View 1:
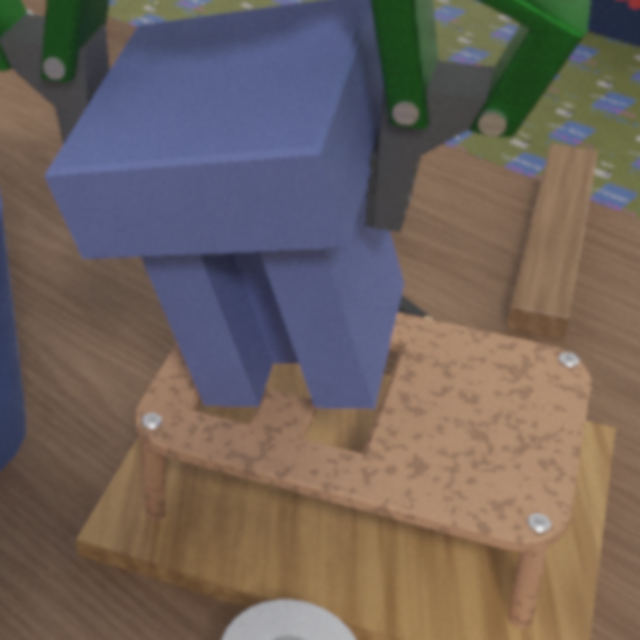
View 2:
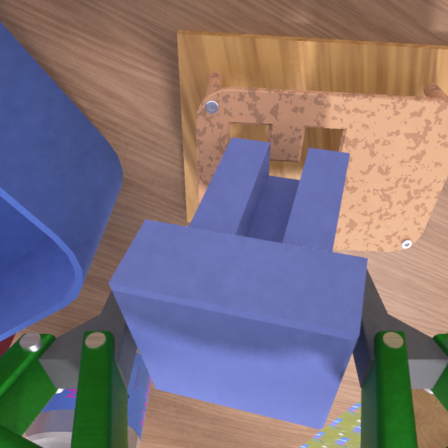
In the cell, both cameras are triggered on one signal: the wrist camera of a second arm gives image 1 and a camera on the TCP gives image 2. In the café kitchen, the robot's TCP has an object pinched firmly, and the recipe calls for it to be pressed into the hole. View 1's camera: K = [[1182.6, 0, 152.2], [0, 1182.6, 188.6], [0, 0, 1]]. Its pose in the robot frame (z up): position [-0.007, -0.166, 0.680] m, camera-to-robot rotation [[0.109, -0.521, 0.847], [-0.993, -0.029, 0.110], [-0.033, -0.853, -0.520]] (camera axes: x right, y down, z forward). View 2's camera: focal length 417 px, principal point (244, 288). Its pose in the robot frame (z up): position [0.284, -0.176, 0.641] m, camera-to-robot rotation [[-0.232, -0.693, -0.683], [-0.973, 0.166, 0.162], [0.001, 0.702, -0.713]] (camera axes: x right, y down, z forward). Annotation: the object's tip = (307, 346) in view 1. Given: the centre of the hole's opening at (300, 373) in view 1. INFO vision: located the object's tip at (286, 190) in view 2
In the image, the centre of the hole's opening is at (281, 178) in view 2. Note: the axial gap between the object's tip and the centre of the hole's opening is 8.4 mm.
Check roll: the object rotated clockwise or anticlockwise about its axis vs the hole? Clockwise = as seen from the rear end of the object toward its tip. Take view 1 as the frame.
Anticlockwise
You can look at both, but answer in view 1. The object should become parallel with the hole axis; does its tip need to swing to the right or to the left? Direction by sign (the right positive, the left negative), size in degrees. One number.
-16
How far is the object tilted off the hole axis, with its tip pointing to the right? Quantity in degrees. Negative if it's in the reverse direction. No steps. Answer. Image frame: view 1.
16
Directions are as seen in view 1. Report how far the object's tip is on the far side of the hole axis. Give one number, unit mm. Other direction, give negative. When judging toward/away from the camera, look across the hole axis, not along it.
0
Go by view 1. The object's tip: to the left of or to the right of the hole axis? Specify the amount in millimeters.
1 mm right
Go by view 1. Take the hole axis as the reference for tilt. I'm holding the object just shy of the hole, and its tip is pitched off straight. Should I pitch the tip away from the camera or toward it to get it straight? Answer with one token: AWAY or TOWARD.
TOWARD
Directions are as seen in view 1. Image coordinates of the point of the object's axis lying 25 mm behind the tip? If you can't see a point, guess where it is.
(278, 262)
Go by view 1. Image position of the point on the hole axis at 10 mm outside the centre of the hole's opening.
(301, 339)
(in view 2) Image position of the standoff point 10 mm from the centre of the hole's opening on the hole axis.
(282, 193)
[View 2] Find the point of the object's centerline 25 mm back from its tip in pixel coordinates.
(271, 240)
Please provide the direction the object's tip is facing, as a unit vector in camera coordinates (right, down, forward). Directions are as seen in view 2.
[0.25, -0.77, 0.58]
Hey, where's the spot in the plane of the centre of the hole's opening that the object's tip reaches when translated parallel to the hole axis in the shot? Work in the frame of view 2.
(284, 178)
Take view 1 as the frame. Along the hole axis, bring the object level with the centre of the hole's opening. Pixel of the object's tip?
(306, 375)
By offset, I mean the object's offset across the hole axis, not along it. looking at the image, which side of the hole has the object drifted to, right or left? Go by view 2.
right
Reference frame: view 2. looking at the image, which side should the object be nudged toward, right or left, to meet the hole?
left
